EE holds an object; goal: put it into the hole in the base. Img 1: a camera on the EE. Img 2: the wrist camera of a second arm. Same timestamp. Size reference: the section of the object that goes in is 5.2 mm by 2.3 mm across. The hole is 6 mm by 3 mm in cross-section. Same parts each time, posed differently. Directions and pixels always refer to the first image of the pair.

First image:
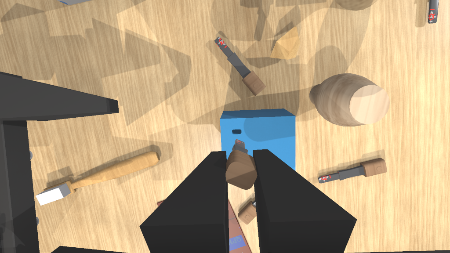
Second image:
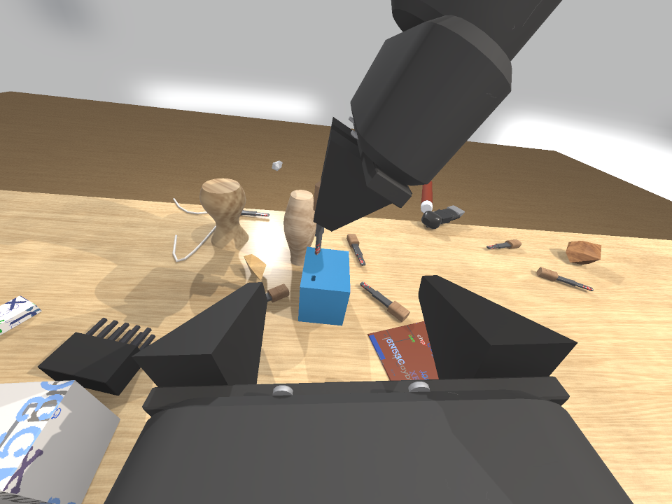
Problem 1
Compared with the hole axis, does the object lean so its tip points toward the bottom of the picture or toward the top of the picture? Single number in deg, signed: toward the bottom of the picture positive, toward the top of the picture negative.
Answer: 0

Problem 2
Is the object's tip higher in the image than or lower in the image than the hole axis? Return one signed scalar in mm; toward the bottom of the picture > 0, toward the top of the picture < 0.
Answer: 1

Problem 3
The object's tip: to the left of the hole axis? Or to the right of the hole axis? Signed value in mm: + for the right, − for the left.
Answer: 2

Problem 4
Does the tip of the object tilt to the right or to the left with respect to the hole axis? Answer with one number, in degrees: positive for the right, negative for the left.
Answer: 0

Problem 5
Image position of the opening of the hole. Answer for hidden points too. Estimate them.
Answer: [236, 131]

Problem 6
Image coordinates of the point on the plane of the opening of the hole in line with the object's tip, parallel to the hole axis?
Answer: [239, 133]

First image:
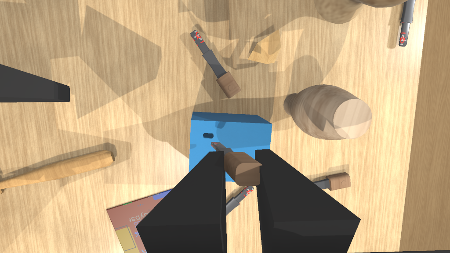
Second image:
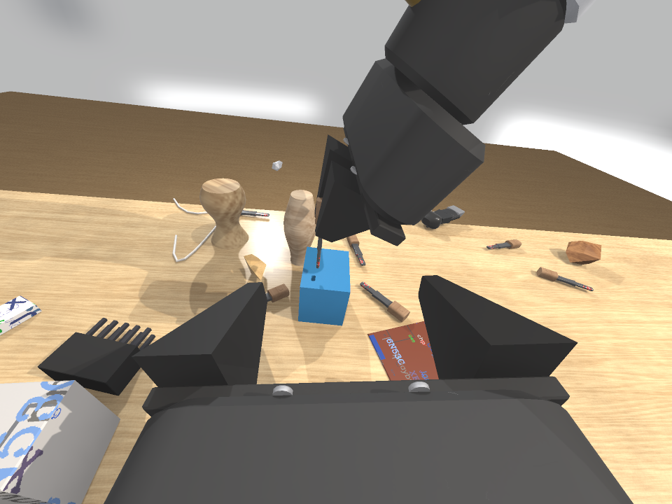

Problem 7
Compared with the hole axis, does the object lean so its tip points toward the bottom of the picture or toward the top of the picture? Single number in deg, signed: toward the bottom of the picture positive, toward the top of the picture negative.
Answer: 0

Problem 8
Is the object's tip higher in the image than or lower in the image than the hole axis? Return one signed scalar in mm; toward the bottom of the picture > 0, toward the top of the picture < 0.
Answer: 3

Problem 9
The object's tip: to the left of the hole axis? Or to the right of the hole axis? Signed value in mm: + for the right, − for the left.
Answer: 3

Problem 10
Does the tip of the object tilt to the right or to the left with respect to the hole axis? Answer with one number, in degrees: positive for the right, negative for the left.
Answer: -11

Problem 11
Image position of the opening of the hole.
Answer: [208, 135]

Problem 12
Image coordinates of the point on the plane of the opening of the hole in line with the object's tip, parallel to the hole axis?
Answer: [214, 140]
